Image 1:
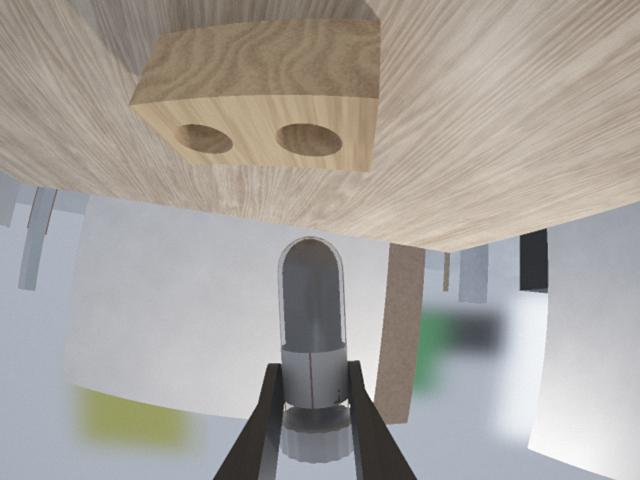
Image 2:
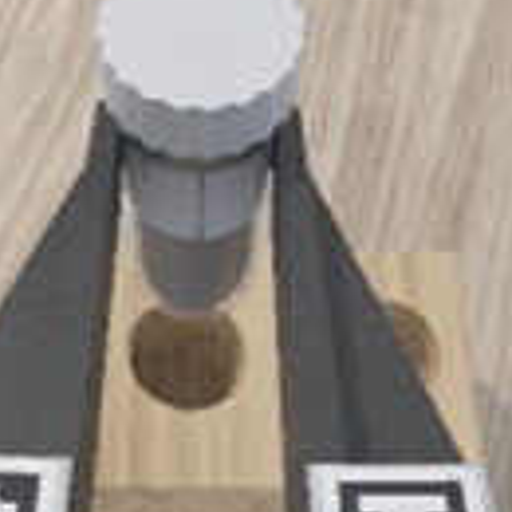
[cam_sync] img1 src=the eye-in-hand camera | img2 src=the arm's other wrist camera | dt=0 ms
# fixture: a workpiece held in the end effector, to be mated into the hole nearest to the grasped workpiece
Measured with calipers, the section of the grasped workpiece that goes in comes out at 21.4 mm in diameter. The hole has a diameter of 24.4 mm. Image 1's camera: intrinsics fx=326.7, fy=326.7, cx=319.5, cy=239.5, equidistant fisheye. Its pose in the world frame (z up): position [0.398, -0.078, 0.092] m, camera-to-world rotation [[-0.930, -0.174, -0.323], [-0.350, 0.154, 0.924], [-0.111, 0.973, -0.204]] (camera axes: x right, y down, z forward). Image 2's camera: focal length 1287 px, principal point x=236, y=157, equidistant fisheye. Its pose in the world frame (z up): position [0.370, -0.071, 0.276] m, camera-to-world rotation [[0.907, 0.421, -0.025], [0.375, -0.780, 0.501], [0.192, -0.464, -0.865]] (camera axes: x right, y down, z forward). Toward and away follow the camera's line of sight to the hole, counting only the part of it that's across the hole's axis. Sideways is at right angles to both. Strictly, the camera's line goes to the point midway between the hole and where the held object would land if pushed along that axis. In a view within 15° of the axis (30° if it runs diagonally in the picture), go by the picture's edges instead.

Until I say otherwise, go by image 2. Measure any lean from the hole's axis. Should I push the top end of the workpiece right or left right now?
Right
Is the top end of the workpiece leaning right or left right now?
Left
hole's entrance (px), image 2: x=187, y=353
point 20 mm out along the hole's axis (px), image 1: x=301, y=193
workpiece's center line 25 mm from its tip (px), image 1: x=312, y=314
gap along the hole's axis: 35 mm
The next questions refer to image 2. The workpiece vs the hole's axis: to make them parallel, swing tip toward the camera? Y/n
no
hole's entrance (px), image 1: x=308, y=141
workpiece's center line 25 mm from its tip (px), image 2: x=195, y=212
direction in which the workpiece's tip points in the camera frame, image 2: [-0.04, 0.55, 0.83]
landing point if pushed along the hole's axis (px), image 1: x=320, y=142
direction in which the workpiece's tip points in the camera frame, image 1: [-0.04, -0.99, 0.12]
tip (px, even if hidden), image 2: x=193, y=285
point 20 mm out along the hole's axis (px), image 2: x=204, y=318
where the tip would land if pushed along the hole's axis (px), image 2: x=165, y=350
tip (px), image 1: x=309, y=236
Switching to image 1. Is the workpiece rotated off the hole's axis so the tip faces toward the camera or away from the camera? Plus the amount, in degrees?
4.2° toward
